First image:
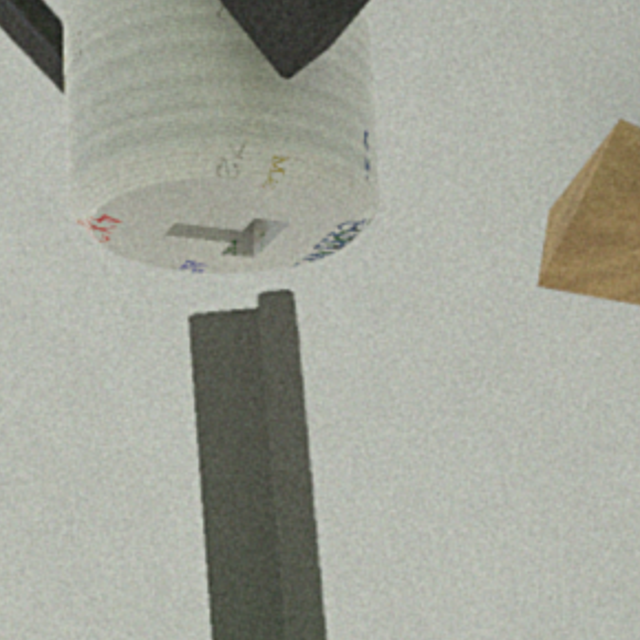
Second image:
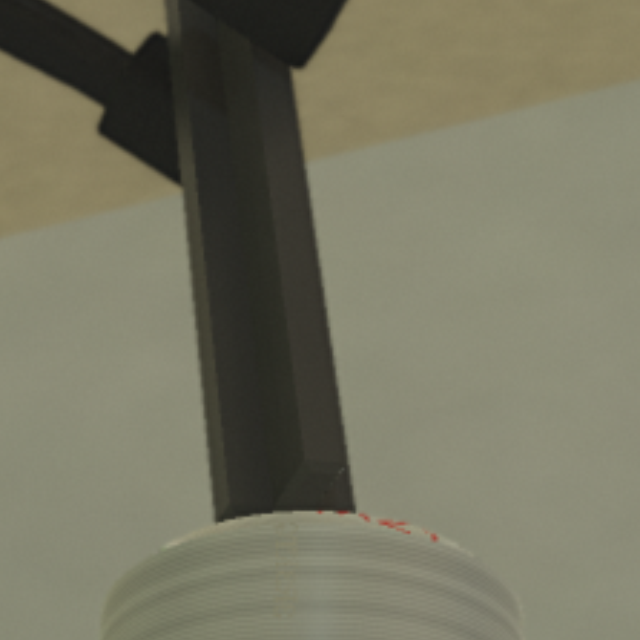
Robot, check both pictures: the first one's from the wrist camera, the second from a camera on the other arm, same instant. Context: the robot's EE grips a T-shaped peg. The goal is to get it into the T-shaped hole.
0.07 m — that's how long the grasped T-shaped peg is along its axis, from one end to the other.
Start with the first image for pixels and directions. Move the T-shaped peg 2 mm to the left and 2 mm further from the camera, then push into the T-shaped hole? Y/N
No. Tilt the T-shaped peg's back end 2.4° to the left and 6.7° further from the camera, pivoting on its leading end. Turn it 24.0° clockwise, as seen from its back end. Then make that move, and guide it straight in.
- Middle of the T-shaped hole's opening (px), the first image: [221, 235]
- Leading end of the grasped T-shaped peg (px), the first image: [243, 313]
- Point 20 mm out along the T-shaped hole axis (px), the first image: [227, 424]
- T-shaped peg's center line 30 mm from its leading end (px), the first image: [266, 600]
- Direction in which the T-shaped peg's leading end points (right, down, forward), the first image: [-0.10, -0.97, 0.22]
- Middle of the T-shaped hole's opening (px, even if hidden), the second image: [334, 598]
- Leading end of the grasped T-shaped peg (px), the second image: [302, 504]
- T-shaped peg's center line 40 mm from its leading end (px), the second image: [254, 127]
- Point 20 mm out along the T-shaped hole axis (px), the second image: [336, 381]
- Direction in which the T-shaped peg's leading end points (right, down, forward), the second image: [0.15, 0.84, -0.53]
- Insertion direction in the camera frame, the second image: [0.03, 0.85, -0.53]
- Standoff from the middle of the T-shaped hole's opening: 9 mm
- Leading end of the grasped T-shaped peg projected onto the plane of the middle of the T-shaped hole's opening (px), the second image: [300, 606]
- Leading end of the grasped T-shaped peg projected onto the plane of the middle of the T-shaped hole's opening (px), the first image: [240, 227]
